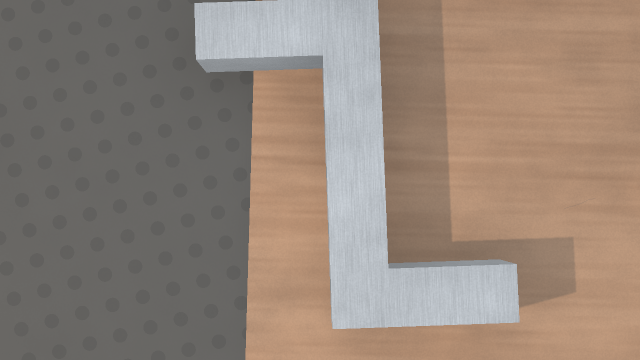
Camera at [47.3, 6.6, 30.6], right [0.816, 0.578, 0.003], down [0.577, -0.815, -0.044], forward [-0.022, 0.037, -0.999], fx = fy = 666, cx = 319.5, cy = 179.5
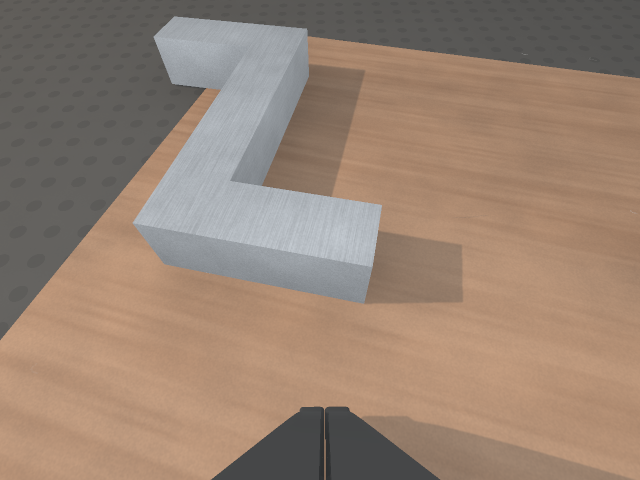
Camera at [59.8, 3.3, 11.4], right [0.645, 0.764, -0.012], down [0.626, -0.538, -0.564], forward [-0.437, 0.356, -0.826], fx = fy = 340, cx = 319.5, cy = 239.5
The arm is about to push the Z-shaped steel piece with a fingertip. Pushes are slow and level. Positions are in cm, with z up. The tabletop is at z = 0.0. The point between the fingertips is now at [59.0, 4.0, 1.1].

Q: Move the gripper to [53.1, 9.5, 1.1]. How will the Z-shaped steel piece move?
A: It slides, and turns counterclockwise by about 15° (seen from above).

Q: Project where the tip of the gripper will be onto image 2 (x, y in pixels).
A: [332, 195]

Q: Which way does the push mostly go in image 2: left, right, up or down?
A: up

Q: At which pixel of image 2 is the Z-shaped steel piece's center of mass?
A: [247, 127]
